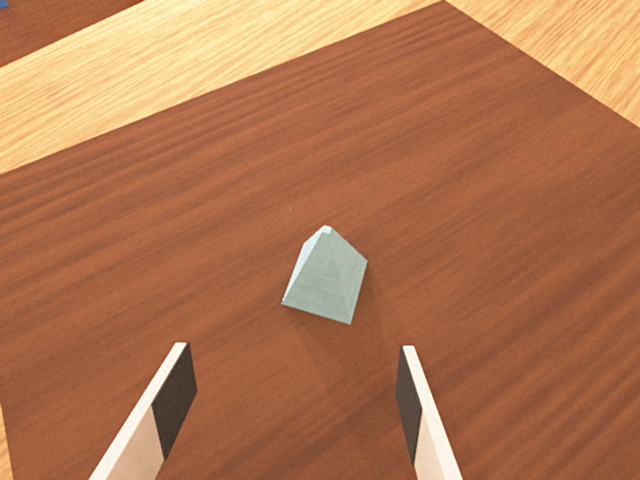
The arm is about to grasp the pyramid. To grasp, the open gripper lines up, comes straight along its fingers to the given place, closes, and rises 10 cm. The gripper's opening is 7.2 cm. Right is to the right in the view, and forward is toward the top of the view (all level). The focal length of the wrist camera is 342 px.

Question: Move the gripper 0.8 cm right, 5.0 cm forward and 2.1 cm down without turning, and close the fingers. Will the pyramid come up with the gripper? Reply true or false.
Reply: true
